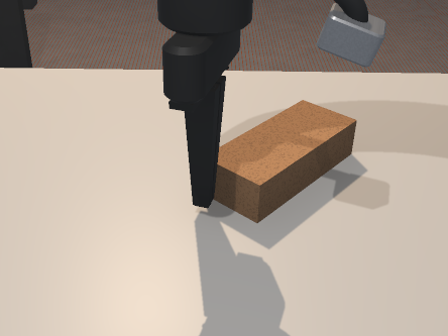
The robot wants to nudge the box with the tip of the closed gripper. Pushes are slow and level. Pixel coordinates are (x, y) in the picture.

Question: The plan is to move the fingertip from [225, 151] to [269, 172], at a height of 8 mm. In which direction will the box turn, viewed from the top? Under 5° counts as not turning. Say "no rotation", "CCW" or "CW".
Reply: CCW
